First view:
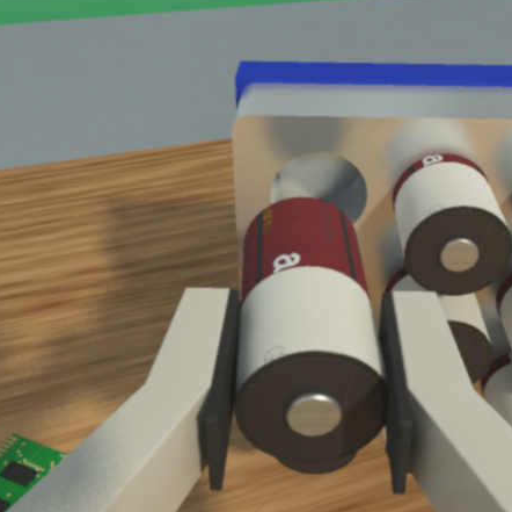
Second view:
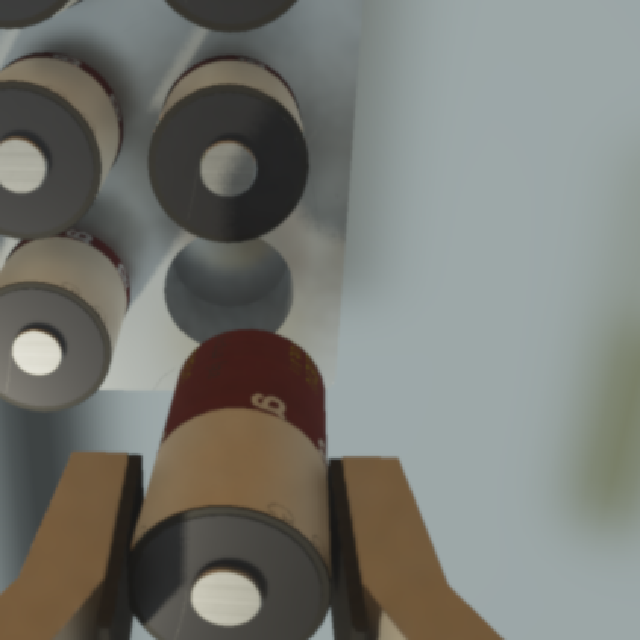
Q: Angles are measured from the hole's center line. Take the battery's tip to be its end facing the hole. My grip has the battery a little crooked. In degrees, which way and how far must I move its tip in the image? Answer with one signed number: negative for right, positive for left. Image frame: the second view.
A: 4°
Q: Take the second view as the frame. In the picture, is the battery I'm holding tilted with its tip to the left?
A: No
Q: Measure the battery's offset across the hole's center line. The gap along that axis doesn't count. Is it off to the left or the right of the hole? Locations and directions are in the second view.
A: right
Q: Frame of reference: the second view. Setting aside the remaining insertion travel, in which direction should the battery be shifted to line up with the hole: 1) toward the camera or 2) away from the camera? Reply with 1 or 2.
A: 1
